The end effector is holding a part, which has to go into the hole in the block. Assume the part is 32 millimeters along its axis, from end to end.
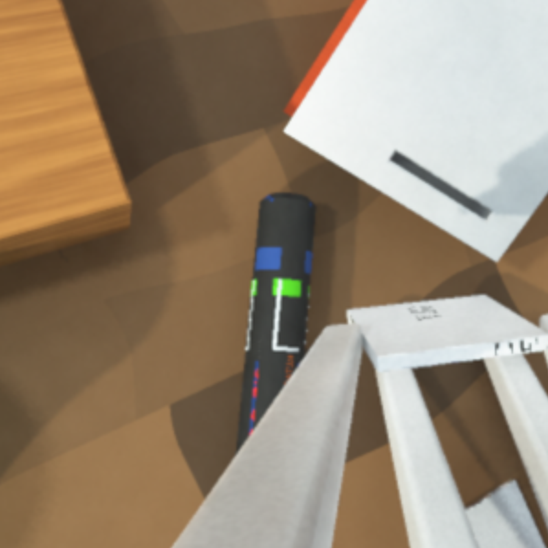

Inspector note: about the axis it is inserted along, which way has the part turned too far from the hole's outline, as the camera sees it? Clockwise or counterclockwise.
counterclockwise

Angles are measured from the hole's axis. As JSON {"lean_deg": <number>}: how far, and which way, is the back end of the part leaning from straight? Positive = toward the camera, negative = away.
{"lean_deg": 14}

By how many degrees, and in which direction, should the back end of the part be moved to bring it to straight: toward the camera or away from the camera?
14°, away from the camera

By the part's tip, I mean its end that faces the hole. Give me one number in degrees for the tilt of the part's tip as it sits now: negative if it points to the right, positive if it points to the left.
+12°

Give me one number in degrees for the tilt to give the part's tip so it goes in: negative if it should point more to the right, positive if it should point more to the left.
-12°

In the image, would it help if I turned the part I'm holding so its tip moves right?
Yes

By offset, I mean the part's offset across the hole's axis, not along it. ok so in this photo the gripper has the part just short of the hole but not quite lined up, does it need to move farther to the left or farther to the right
farther to the right

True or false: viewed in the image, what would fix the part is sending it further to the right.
True

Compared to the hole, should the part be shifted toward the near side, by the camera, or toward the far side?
Toward the near side, 10.3 mm.

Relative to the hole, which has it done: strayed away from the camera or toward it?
away
